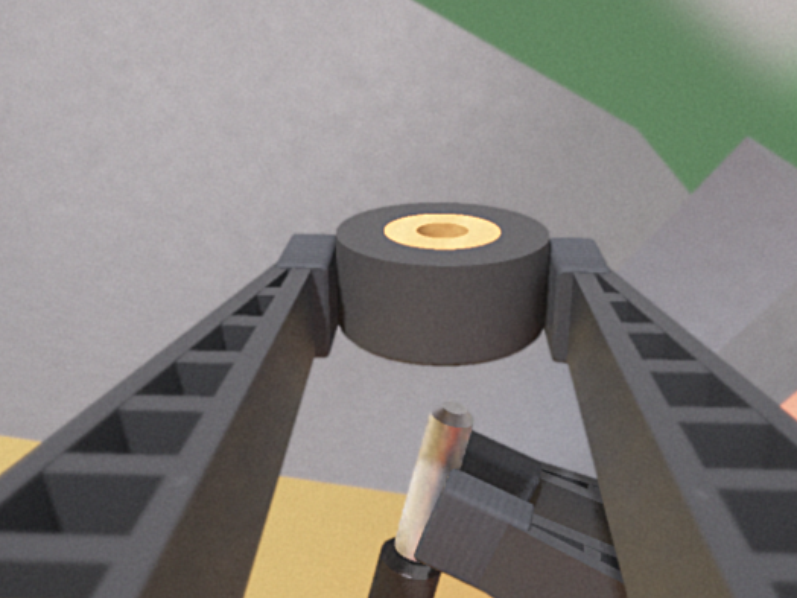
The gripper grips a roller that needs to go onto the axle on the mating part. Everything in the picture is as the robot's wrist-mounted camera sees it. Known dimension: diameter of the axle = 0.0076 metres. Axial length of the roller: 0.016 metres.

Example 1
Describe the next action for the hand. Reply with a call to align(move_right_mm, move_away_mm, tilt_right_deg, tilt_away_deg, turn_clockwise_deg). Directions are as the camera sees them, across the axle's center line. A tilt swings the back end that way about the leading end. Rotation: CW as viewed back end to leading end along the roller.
align(5.9, 1.1, 13, 3, 0)
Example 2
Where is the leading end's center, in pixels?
(440, 323)
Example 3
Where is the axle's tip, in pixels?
(454, 407)
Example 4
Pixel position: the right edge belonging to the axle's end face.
(467, 411)
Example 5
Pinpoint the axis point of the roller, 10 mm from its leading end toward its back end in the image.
(441, 265)
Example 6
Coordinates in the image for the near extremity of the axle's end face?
(453, 413)
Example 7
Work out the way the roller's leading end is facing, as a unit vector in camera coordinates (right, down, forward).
[0.00, 0.93, 0.36]
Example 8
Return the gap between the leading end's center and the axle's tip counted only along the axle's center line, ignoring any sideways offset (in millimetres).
14.4
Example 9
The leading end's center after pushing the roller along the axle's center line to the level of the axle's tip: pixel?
(420, 400)
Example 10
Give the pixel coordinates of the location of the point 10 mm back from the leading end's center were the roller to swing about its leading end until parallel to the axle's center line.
(456, 266)
